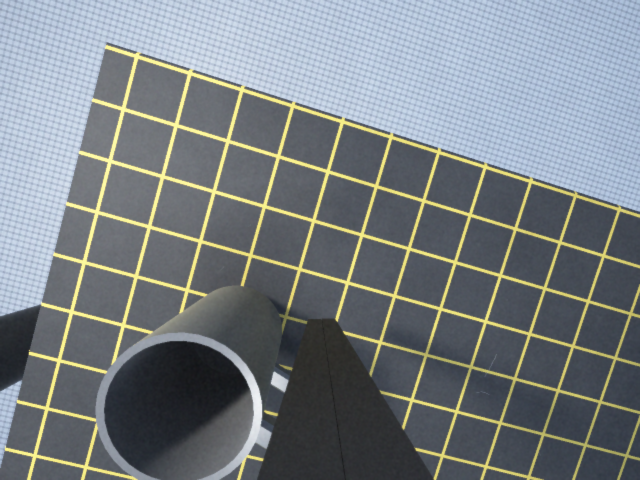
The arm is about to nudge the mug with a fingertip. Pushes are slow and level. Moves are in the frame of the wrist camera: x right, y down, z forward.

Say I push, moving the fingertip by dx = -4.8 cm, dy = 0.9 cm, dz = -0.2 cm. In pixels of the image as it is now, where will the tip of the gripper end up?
(231, 340)

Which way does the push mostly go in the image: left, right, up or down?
left

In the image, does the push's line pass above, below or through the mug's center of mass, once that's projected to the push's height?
Above it

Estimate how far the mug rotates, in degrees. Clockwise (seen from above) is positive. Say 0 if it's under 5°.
-25
